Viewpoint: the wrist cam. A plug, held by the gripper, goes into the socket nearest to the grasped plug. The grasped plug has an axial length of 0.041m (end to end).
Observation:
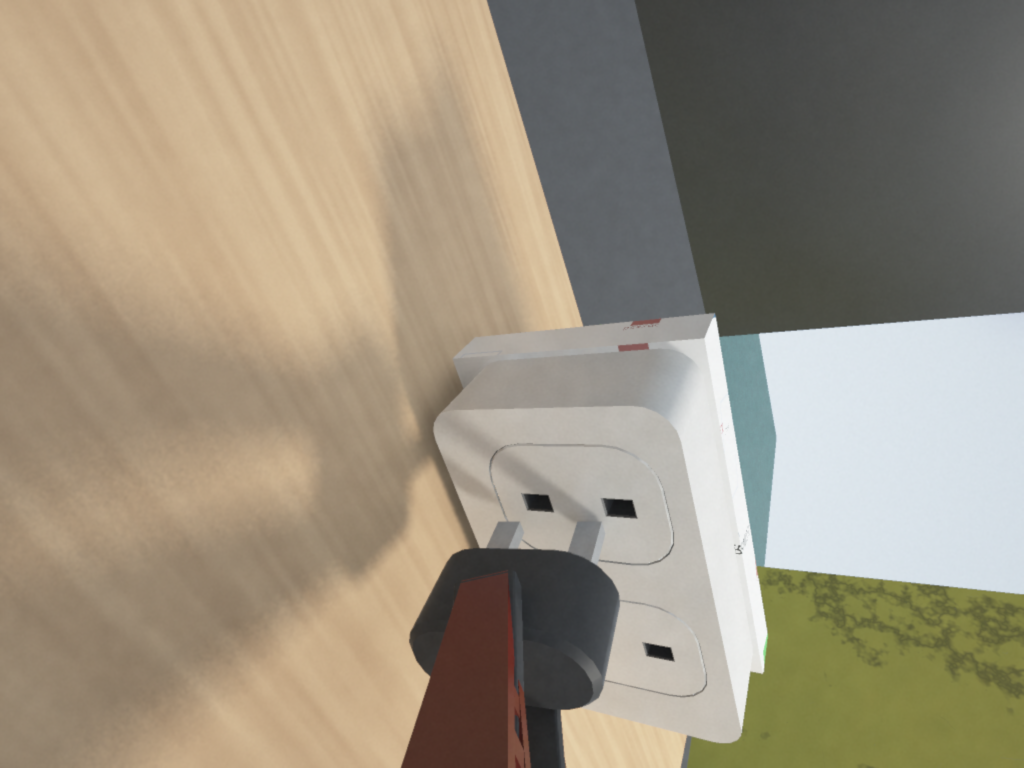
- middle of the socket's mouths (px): (576, 505)
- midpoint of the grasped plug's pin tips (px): (550, 525)
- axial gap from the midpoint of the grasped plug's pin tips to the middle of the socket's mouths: 2 mm
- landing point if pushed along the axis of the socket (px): (553, 521)
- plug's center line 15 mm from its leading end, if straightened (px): (526, 568)

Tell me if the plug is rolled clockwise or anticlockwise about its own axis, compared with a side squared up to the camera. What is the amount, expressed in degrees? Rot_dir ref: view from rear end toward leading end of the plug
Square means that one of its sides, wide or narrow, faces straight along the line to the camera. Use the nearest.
30° anticlockwise

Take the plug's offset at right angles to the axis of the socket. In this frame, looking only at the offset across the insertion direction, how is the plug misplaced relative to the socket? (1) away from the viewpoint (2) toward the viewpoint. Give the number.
1

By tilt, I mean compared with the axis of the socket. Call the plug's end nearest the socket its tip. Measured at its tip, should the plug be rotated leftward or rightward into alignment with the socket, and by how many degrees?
Rightward, 7°

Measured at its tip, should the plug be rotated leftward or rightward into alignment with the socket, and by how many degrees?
Rightward, 7°
